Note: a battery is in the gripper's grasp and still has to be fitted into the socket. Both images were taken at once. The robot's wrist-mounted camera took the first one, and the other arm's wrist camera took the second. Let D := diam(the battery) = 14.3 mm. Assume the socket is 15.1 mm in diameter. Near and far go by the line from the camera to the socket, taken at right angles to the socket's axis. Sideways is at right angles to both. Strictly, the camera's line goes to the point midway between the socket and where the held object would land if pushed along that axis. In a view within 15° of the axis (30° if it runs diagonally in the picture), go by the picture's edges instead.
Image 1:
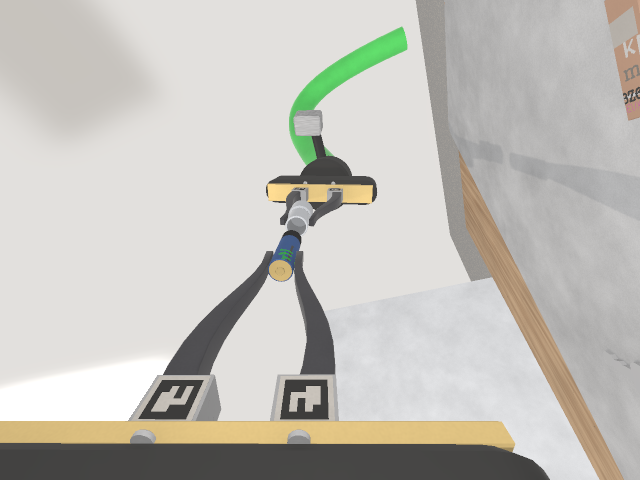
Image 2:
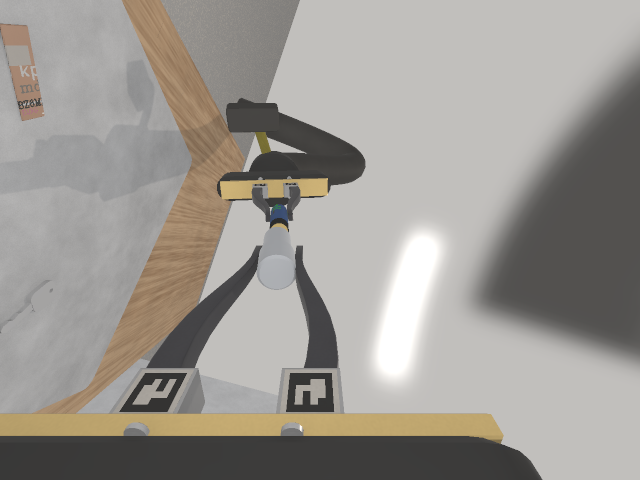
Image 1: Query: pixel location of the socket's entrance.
(296, 226)
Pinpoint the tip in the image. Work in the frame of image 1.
(291, 239)
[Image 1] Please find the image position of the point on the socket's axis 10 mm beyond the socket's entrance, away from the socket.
(294, 230)
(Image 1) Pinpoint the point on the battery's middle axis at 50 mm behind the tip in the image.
(280, 270)
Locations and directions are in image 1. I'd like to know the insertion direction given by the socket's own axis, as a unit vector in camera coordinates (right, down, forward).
[0.05, -0.36, 0.93]
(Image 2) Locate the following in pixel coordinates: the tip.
(279, 231)
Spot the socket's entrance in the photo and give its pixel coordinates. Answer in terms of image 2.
(277, 239)
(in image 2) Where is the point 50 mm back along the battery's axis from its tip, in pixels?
(279, 211)
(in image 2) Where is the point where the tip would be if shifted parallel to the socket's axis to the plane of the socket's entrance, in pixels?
(279, 242)
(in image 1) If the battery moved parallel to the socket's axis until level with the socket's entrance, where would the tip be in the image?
(295, 230)
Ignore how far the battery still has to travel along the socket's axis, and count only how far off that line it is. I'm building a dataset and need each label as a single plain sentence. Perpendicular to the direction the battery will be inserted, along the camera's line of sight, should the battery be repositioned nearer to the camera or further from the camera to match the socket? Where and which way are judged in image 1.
It should be repositioned nearer to the camera.
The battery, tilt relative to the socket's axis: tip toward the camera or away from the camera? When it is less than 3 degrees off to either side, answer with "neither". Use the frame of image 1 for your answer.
neither
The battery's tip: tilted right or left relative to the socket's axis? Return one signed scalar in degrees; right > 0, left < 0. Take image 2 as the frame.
0
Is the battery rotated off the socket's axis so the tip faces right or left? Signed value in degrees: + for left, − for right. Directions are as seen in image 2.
0
